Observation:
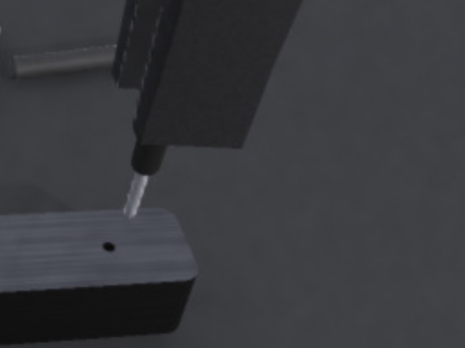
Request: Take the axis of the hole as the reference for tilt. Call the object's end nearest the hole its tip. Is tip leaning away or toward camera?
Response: away

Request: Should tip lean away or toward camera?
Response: toward

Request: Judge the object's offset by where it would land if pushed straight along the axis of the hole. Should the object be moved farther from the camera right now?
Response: No

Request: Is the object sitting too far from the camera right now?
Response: Yes

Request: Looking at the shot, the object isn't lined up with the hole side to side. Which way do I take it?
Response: Left

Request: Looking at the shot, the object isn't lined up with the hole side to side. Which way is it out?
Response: Right
